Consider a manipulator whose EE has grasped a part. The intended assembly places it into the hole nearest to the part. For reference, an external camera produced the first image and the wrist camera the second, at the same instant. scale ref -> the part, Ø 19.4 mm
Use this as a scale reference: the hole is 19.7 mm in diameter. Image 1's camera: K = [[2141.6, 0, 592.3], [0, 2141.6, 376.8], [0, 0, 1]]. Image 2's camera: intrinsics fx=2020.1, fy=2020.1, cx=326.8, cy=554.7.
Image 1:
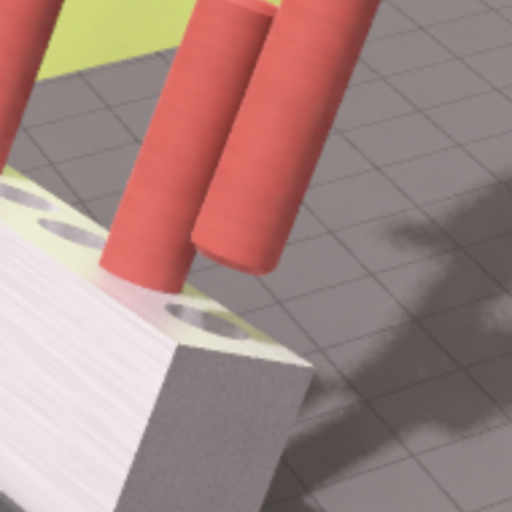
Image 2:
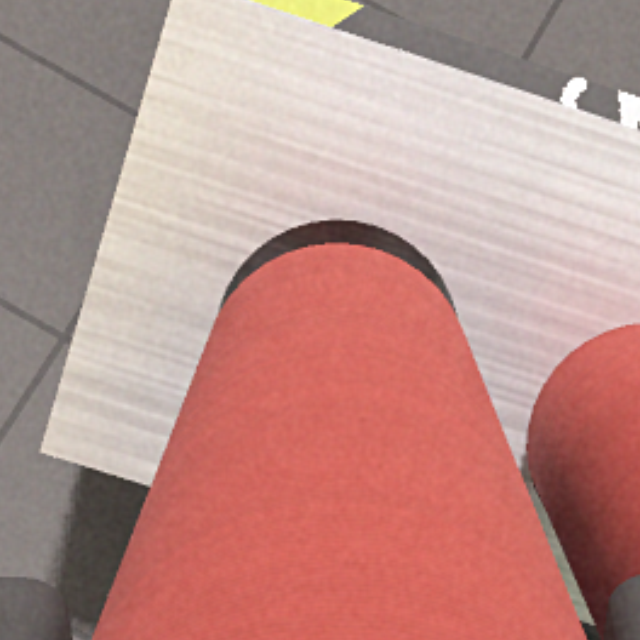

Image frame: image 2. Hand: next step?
It's lined up and straight, so guide it straight in.
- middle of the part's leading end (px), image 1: (230, 261)
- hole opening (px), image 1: (207, 321)
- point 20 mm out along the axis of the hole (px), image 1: (239, 237)
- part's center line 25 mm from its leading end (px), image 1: (271, 154)
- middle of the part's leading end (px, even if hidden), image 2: (336, 373)
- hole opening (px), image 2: (337, 343)
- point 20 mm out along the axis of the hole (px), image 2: (337, 388)
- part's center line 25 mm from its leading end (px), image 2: (337, 445)
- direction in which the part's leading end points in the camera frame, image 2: [0.00, -0.26, 0.97]
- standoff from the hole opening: 14.3 mm
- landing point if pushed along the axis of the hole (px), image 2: (336, 343)
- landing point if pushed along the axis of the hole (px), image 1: (207, 321)
